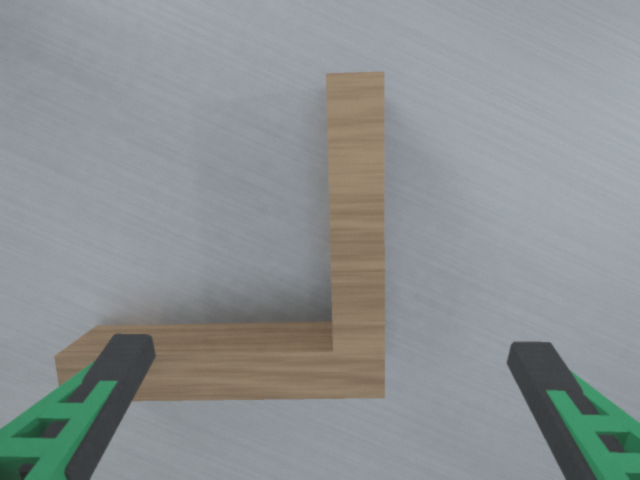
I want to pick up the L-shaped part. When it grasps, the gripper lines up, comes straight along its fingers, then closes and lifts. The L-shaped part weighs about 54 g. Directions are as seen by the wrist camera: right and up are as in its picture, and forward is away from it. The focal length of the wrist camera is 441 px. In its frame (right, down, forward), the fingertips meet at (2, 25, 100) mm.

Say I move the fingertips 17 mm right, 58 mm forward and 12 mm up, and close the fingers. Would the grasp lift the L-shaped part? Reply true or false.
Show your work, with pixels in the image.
Open fingertips: (261, 274) and (485, 278)
Their height above the table: 9 mm
Way in: clear.
The fingers overlap it by 19 mm from their tips.
Width at the pads: 16 mm
Once gripped, the pads press on it head-on.
Weight: about 54 g
Center of mass: (281, 297)
The pads can hold that.
Answer: true

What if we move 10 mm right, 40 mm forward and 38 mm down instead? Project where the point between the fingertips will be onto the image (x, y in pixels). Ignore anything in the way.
(357, 437)

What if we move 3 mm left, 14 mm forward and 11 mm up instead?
(318, 293)

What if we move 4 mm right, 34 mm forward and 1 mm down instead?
(340, 324)

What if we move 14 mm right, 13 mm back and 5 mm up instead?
(404, 341)

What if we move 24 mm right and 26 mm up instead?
(433, 232)

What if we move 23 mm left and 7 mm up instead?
(226, 318)

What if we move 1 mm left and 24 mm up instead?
(323, 242)
